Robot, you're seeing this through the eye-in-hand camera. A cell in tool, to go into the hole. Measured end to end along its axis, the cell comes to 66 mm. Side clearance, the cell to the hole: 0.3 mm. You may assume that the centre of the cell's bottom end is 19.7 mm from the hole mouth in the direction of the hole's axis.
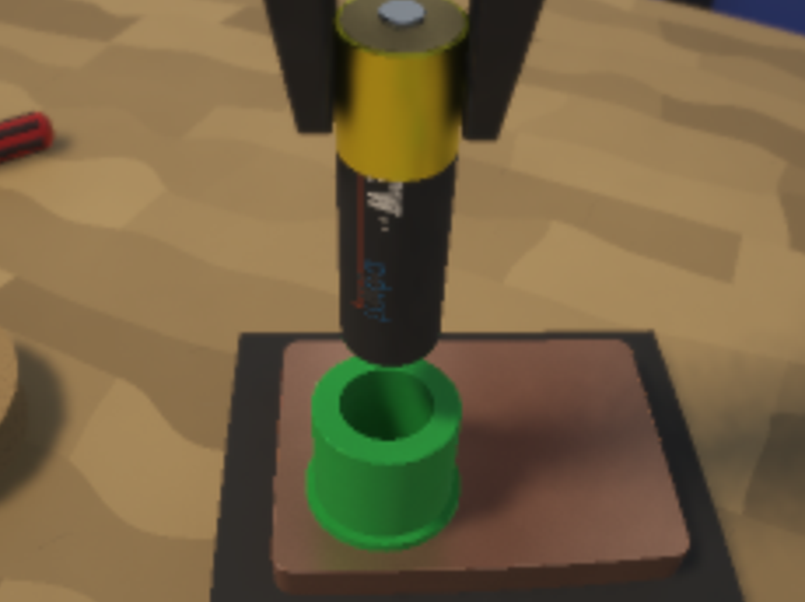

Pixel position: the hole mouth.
(386,403)

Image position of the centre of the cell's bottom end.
(390,328)

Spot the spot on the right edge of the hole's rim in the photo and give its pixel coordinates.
(434,405)

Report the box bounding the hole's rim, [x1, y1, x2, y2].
[339, 369, 434, 440]

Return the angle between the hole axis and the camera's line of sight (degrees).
42

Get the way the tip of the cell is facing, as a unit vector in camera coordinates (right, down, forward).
[-0.03, 0.70, 0.72]

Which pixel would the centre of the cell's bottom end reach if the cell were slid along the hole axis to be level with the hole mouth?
(387,400)

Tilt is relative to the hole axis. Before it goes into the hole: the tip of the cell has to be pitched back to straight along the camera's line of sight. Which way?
Toward the lens

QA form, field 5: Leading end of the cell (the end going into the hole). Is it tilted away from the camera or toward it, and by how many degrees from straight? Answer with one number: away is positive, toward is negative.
8°

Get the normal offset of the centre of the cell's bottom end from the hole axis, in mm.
0.8
